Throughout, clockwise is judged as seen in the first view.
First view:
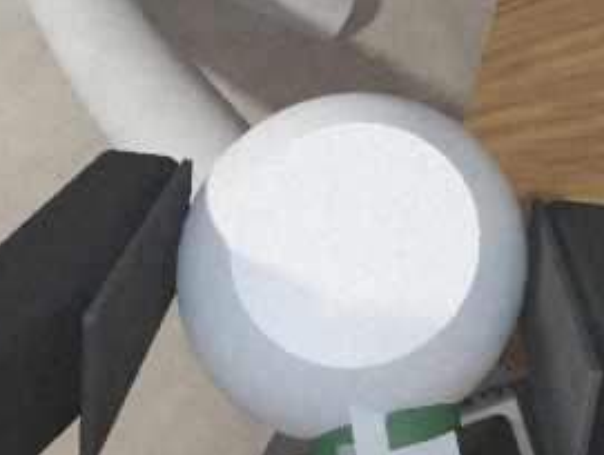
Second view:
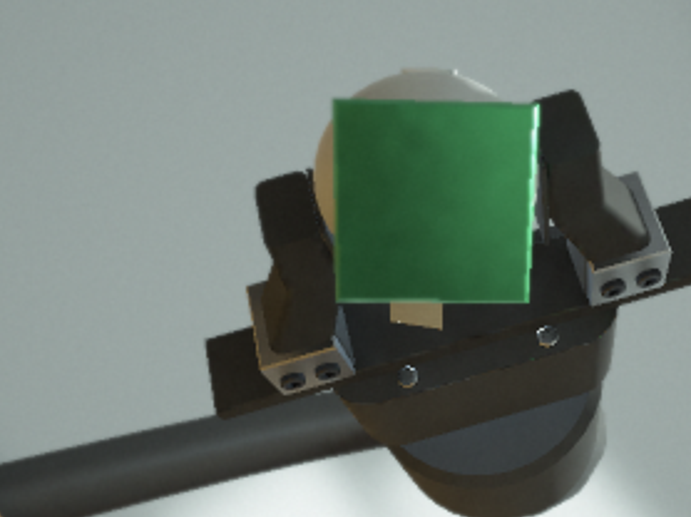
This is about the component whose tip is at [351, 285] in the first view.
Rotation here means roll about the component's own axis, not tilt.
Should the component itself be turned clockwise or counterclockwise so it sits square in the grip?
Clockwise

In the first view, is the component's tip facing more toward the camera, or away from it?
Away

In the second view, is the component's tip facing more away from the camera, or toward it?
Toward
